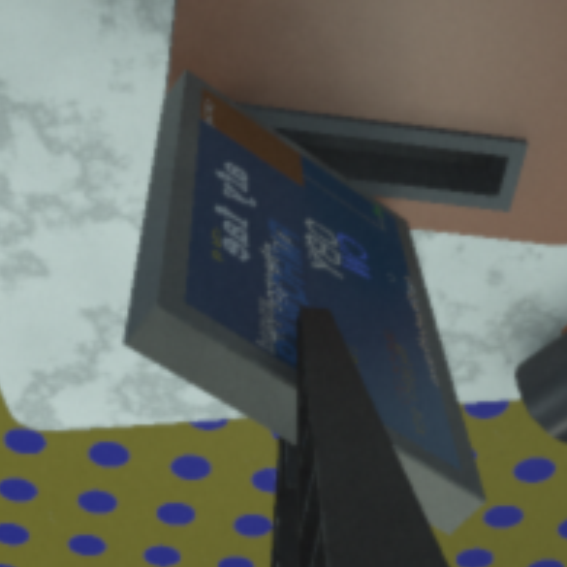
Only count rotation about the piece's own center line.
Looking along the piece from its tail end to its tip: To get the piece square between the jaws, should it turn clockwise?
no

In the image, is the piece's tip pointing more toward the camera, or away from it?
away

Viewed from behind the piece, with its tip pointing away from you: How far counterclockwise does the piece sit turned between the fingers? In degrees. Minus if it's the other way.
-29
